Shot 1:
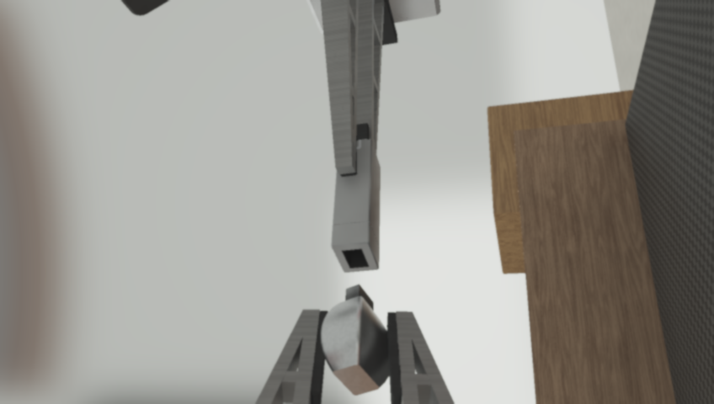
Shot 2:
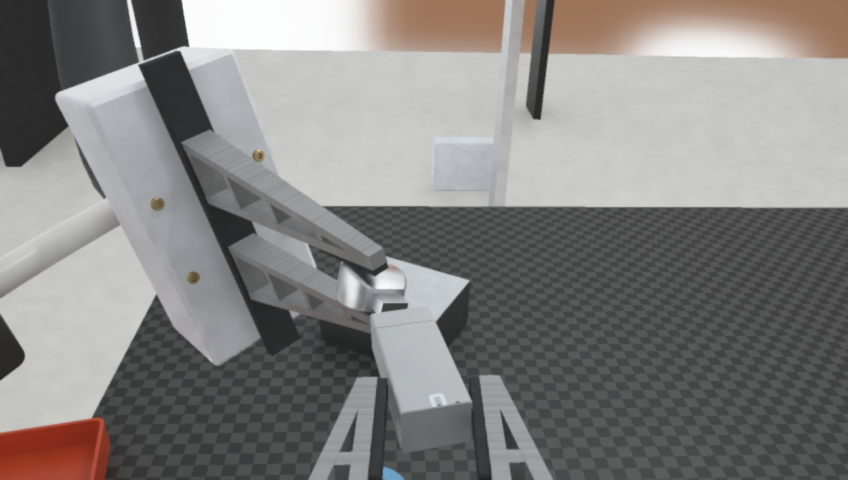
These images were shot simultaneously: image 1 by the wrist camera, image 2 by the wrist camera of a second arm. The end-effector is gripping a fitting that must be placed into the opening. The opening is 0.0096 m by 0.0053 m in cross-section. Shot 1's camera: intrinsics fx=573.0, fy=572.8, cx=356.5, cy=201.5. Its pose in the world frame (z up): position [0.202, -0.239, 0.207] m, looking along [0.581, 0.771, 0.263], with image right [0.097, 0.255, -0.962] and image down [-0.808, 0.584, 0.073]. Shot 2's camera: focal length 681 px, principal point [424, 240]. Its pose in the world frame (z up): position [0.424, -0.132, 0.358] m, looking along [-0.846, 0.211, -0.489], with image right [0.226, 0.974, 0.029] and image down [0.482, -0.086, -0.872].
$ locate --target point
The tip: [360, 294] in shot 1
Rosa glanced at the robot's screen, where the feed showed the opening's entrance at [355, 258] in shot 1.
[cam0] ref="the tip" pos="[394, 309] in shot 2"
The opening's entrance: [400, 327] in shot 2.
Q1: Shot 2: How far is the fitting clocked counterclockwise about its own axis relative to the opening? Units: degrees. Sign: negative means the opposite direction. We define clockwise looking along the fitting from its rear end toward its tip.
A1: 17
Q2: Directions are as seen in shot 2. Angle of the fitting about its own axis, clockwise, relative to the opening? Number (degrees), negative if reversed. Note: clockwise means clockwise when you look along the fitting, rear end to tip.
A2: -17
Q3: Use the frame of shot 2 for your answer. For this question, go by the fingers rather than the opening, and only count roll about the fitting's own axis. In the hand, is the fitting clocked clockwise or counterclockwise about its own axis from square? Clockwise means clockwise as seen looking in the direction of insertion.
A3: Counterclockwise
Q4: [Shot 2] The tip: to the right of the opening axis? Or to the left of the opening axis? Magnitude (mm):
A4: 0 mm
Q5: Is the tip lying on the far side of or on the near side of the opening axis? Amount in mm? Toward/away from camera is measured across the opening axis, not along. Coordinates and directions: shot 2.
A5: Far side, 2 mm
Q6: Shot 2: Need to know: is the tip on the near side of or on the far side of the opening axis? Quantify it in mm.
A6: Far side, 2 mm
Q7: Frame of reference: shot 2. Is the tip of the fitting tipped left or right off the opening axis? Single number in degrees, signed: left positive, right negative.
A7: -14
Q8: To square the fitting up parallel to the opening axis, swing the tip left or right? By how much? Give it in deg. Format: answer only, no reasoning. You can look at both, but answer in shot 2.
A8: Left, 14°
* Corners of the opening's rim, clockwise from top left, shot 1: [342, 251], [361, 249], [368, 266], [350, 268]
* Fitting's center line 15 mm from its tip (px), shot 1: [358, 339]
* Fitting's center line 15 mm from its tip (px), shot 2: [372, 287]
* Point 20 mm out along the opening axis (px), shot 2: [386, 289]
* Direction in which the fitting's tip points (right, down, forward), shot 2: [0.46, 0.34, -0.82]
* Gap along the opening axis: 11 mm
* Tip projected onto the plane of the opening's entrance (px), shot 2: [402, 331]
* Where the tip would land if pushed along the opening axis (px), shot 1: [361, 259]
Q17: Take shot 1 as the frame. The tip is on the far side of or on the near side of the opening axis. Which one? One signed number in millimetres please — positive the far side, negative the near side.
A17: 0
